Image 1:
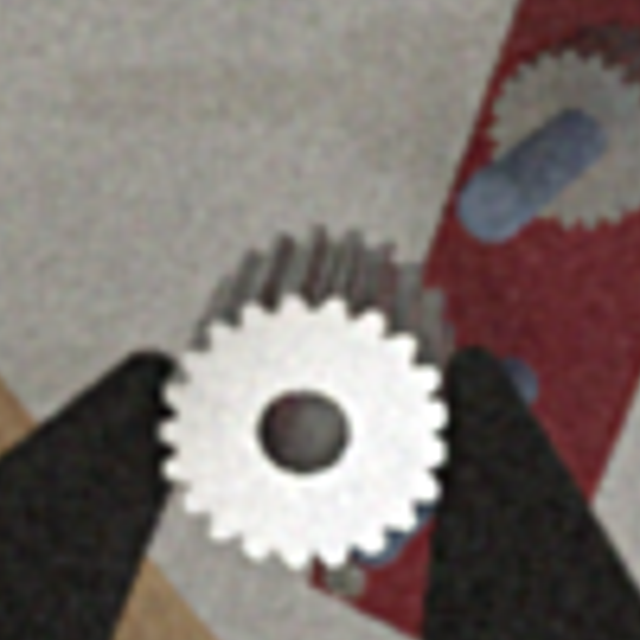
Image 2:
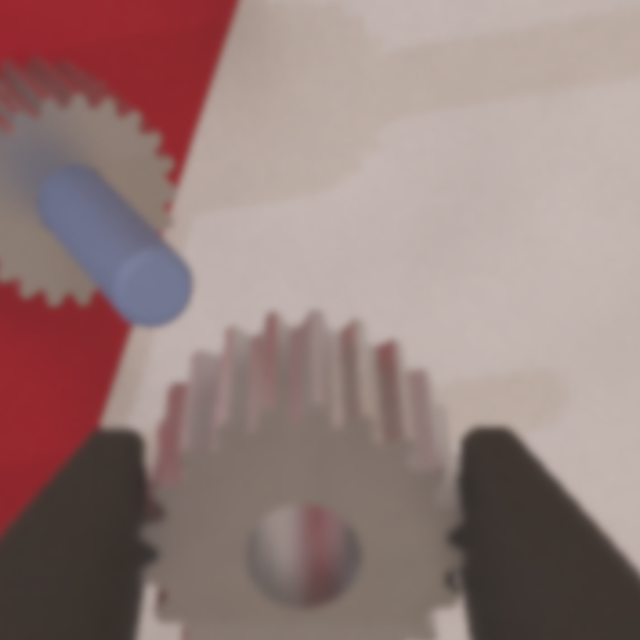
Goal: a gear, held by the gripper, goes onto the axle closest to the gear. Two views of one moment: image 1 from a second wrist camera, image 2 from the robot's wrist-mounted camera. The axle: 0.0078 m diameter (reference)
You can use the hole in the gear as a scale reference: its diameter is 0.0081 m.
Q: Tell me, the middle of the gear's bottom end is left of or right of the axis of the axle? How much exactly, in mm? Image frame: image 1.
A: right, 0.5 mm
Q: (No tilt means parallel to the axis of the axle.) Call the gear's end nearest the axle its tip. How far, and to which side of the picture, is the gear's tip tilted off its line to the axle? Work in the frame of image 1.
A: 20° to the left
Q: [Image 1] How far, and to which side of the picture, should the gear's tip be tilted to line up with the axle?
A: 20° to the right
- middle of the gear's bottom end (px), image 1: (327, 345)
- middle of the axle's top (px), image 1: (487, 208)
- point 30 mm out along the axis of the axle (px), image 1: (375, 297)
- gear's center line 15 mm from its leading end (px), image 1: (309, 412)
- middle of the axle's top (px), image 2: (156, 290)
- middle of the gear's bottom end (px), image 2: (303, 448)
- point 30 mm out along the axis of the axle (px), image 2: (260, 402)
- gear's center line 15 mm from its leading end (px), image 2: (303, 530)
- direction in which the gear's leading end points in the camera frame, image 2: [0.00, -0.39, 0.92]
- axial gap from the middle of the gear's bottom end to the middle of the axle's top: 41.6 mm
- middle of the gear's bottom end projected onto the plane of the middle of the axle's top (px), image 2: (151, 285)
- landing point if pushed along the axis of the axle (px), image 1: (491, 214)
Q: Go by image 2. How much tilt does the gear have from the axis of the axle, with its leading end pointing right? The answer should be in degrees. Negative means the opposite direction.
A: 20
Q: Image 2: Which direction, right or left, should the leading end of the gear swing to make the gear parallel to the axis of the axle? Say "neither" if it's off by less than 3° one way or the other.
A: left
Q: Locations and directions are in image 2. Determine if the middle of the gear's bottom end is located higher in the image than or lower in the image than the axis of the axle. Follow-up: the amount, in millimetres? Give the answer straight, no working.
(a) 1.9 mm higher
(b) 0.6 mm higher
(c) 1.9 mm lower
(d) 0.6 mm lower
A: b
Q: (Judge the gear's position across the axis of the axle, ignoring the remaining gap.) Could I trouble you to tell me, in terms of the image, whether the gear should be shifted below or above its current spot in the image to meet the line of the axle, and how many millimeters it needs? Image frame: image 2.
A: Below, 0.6 mm
